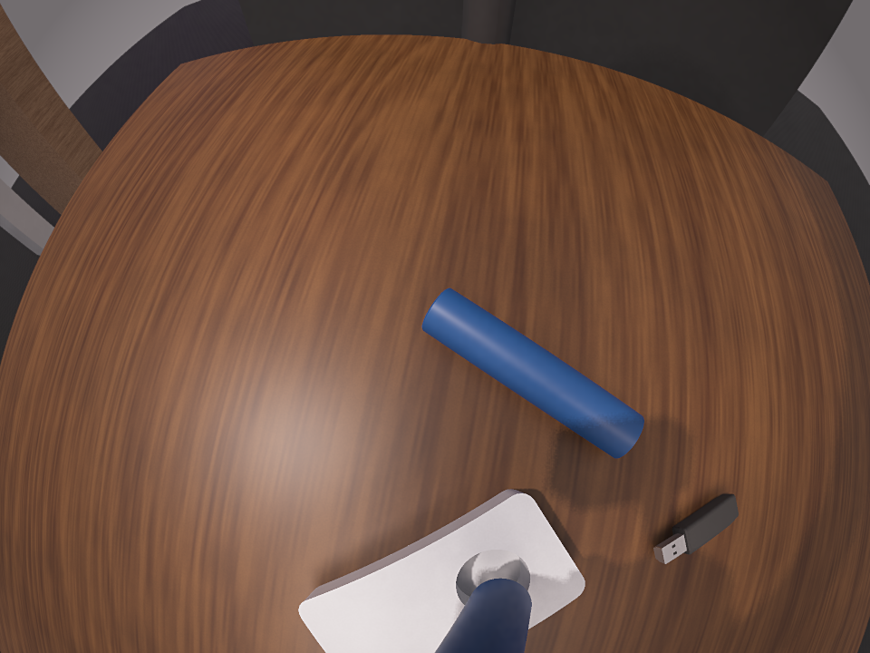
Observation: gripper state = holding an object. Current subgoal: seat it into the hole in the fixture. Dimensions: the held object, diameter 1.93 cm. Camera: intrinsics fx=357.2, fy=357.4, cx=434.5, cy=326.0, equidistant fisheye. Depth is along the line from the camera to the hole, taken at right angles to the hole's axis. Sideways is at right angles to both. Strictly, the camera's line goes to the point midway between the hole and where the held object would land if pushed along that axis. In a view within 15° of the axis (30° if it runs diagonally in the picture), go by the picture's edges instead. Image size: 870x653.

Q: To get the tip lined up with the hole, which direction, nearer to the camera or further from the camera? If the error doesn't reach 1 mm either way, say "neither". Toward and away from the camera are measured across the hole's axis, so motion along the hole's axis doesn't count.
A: Nearer

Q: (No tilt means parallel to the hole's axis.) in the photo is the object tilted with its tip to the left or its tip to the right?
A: right

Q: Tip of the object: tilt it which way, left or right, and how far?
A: 16.4° to the left

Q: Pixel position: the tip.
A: (500,605)

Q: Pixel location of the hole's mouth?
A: (493,583)

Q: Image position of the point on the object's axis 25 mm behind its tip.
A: (485,643)

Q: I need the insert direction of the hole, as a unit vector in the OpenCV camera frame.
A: [0.00, 0.35, 0.94]

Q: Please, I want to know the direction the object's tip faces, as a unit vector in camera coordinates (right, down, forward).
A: [0.30, 0.32, 0.90]

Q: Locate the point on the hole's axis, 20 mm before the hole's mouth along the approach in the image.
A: (504,605)

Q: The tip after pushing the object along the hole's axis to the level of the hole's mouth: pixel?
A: (495,595)

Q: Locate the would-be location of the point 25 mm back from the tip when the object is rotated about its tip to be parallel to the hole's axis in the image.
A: (517,641)
